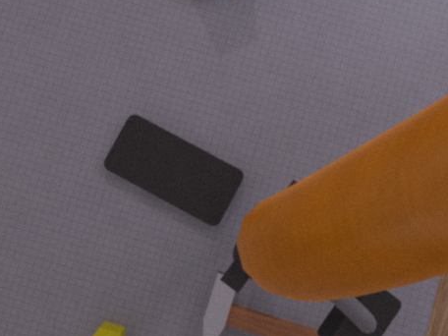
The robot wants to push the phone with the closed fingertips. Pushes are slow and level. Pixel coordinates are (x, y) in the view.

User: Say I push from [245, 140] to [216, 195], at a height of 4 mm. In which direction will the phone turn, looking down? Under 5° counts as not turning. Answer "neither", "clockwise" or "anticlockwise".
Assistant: clockwise
